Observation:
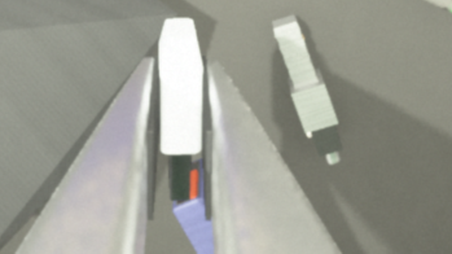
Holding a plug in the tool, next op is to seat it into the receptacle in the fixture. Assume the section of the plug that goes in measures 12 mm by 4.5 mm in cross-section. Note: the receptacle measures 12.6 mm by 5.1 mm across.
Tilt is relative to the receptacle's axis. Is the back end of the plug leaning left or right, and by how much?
Right, 27°
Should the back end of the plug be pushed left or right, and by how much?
Left, 27°
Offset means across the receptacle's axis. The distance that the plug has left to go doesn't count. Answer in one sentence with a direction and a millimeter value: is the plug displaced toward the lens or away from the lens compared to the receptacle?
It is displaced 5.1 mm toward the lens.
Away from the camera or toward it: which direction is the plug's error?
Toward the camera.
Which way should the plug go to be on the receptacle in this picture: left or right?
right
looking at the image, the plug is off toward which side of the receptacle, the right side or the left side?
the left side
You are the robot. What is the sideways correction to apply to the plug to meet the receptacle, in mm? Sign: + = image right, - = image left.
+2.0 mm
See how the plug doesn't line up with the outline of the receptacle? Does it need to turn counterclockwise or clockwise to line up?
clockwise
